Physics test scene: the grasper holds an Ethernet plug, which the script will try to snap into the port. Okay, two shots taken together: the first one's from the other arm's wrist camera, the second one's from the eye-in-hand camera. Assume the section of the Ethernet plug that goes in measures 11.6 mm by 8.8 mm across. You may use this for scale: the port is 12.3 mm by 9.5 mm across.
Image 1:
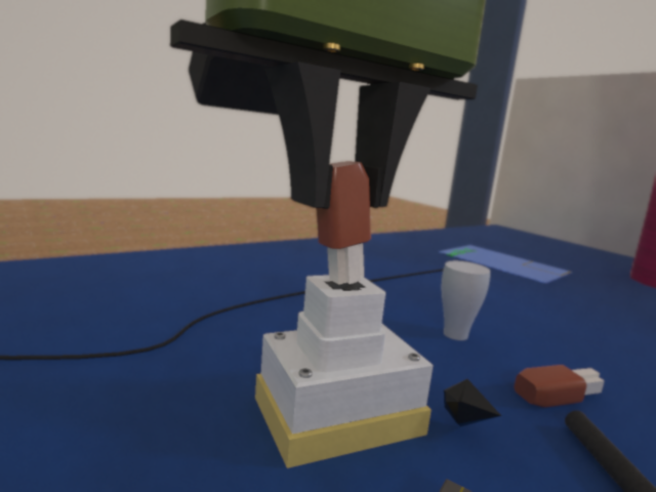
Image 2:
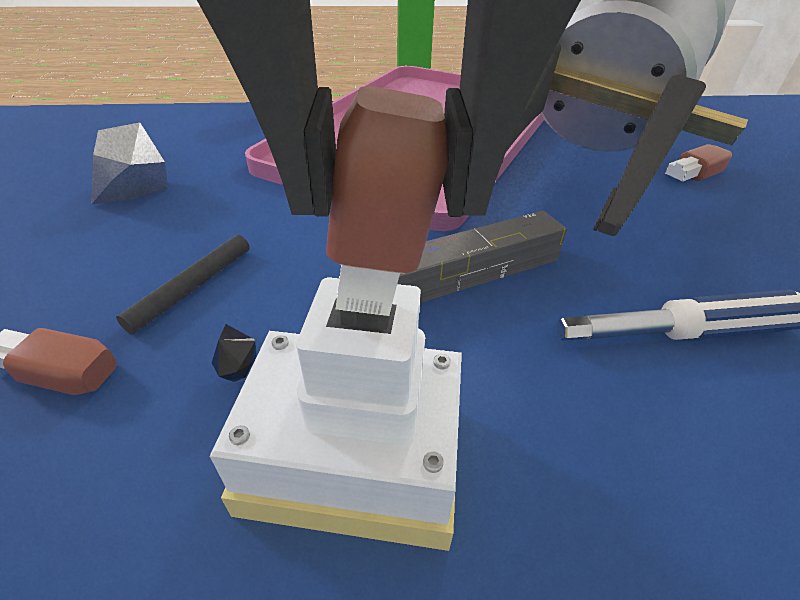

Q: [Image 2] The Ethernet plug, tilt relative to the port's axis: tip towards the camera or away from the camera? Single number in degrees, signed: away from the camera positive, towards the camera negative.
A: 2
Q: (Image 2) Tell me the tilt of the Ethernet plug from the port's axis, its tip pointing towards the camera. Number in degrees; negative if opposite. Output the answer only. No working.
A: -2
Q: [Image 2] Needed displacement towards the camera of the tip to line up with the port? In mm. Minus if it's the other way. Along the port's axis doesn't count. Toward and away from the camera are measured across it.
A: 1
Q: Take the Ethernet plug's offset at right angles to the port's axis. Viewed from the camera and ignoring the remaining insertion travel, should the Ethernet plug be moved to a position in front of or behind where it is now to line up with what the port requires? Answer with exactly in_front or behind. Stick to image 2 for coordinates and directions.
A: in_front
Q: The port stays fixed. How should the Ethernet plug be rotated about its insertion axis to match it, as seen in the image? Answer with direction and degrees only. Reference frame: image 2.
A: clockwise 9 degrees
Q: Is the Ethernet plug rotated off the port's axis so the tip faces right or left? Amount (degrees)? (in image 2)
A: 10° left
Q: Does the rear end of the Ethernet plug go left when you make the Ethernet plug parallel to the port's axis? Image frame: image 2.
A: Yes
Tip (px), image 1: (346, 278)
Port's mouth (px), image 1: (345, 284)
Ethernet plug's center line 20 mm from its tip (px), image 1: (344, 228)
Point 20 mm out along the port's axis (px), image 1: (350, 234)
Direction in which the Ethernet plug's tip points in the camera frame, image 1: [0.06, 0.95, 0.32]
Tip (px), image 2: (363, 302)
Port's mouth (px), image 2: (362, 315)
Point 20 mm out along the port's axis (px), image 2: (358, 241)
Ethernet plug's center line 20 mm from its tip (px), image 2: (377, 228)
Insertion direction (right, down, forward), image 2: [-0.01, 0.74, 0.68]
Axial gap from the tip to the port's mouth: 3 mm
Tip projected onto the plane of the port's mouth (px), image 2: (363, 312)
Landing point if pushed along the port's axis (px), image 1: (346, 285)
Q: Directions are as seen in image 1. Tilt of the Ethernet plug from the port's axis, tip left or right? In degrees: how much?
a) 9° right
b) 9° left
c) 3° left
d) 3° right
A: a
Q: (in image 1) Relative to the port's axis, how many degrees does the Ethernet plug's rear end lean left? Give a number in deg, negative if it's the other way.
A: 9
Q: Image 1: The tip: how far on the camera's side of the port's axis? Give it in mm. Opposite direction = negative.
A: 1
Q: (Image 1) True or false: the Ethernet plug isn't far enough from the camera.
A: True
